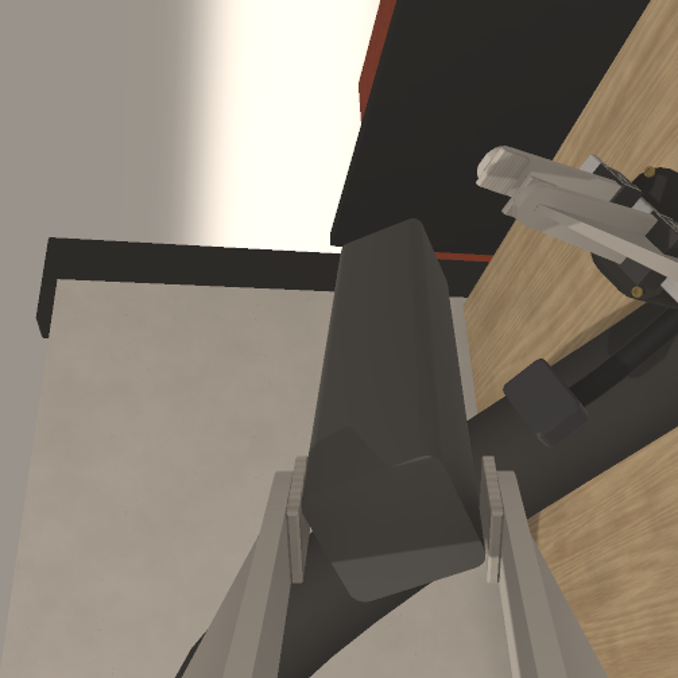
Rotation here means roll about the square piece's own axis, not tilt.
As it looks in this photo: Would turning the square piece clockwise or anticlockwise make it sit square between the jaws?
clockwise

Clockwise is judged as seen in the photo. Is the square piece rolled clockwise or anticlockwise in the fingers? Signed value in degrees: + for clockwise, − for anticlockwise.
-23

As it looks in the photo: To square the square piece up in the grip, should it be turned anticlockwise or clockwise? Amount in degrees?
23 degrees clockwise
